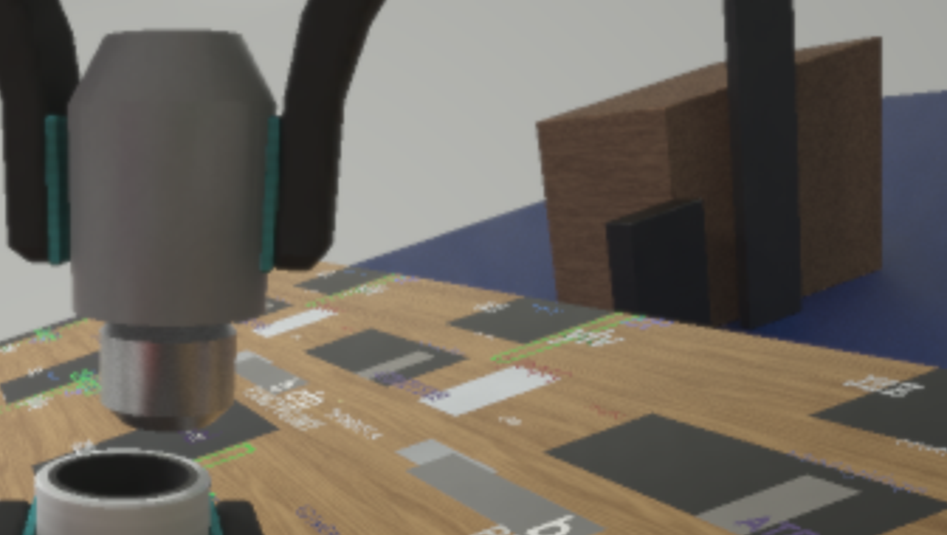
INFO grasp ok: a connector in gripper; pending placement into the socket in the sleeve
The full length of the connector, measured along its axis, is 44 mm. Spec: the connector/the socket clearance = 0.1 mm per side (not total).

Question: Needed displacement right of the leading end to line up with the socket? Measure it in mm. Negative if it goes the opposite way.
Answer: -6
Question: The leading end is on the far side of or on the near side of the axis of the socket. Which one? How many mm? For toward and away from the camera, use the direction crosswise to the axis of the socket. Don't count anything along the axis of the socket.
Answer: far side, 3 mm
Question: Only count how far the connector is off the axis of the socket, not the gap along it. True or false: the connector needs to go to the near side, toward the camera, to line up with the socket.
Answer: True
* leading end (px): (166, 419)
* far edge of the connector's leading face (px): (165, 407)
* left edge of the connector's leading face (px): (120, 418)
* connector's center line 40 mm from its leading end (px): (172, 76)
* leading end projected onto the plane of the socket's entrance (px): (165, 468)
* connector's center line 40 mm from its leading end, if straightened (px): (172, 76)
